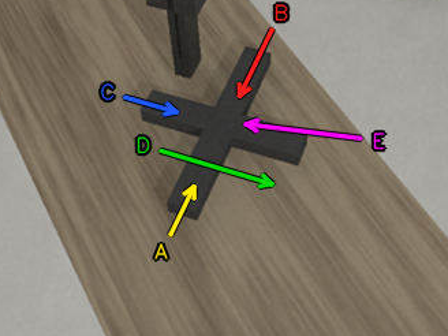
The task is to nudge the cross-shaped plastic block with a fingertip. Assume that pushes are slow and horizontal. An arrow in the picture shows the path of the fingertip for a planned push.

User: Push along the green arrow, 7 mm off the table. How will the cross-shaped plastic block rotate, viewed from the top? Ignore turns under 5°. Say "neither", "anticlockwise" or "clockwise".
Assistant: anticlockwise
